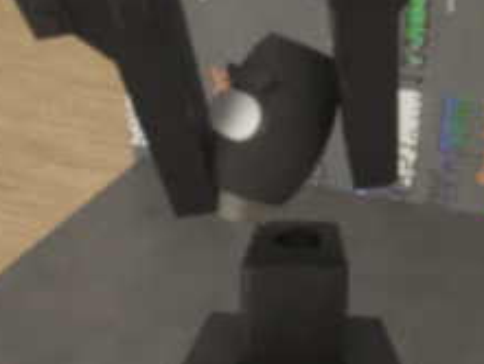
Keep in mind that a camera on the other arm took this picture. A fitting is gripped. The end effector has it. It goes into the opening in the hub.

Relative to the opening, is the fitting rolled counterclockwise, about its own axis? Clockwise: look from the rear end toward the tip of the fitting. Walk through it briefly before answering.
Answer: Across its tip, its midline runs from (227, 210) to (254, 224)
Matched to the opening, that would run from (224, 210) to (256, 223)
So it's rolled about 30° clockwise
Answer: No
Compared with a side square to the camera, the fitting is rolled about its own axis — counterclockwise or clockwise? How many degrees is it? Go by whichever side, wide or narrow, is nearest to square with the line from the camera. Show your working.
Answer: Across its tip, its midline runs from (227, 210) to (254, 224)
Square to the camera, that would run from (224, 210) to (256, 223)
So it's rolled about 31° clockwise
Answer: Clockwise, 31°
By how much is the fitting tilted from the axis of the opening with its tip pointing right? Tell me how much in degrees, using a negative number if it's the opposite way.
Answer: -20
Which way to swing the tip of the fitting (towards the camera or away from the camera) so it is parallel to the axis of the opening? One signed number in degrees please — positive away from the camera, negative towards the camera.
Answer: 0
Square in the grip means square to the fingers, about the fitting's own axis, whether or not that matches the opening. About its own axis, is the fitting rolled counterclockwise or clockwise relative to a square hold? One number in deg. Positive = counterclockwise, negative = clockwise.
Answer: -29
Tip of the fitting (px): (240, 217)
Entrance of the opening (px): (299, 237)
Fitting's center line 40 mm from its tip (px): (305, 50)
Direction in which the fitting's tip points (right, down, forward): [-0.36, 0.92, 0.16]
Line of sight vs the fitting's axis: 79°
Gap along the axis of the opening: 3.4 mm
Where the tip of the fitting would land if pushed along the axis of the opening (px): (240, 231)
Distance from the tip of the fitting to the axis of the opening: 14.2 mm
